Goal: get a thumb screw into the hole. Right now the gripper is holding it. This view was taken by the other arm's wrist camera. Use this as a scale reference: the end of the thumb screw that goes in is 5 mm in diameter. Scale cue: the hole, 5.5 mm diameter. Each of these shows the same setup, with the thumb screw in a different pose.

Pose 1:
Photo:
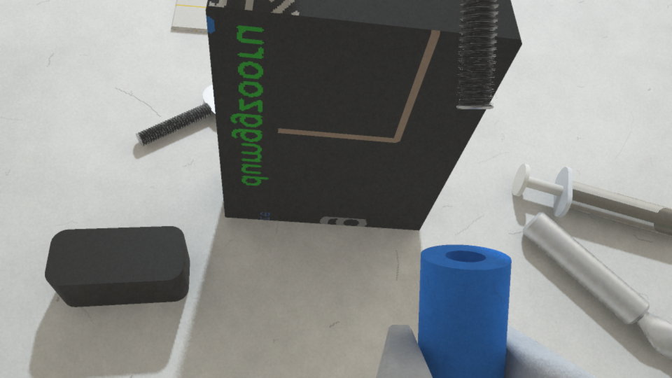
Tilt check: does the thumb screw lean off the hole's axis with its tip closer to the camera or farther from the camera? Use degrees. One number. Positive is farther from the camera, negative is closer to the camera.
1
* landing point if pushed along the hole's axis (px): (467, 253)

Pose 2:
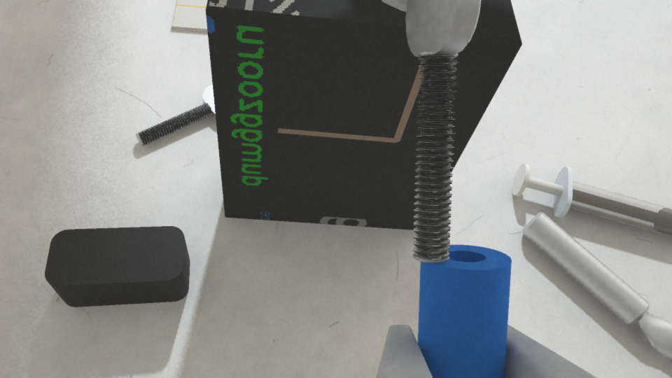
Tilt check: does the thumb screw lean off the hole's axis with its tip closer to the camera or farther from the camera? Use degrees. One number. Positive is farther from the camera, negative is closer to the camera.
0
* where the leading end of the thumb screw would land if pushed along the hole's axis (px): (430, 259)

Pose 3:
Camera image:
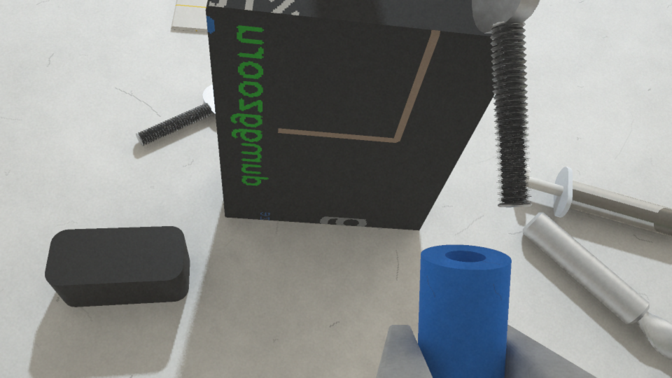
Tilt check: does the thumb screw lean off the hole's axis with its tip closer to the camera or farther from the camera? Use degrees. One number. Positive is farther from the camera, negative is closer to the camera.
-7
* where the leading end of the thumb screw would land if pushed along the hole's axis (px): (512, 243)

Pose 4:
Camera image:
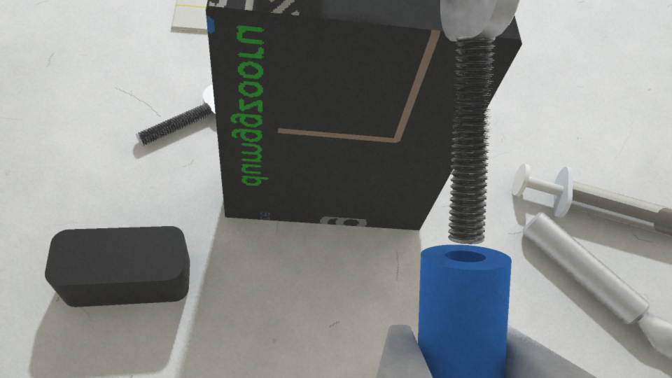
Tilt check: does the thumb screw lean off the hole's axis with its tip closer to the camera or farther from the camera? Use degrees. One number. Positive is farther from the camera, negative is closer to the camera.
0
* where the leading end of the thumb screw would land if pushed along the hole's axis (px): (465, 256)

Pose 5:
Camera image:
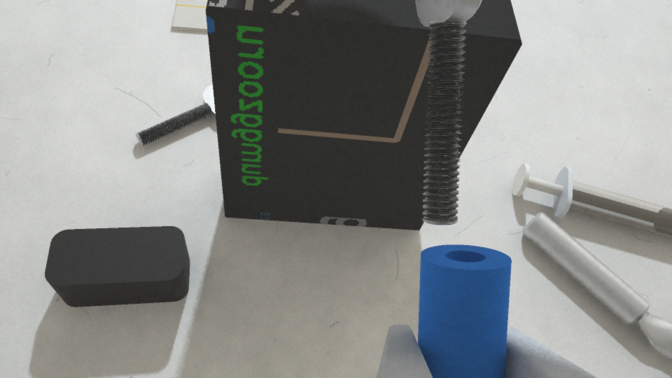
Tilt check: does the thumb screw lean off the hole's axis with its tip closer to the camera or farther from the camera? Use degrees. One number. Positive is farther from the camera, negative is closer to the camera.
0
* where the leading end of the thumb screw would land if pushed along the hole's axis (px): (438, 252)

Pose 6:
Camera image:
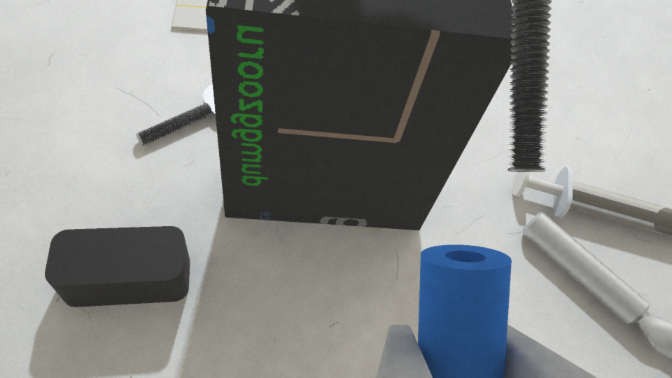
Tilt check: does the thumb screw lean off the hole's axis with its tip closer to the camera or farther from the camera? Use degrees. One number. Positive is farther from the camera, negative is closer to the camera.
-5
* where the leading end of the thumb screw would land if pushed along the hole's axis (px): (520, 256)
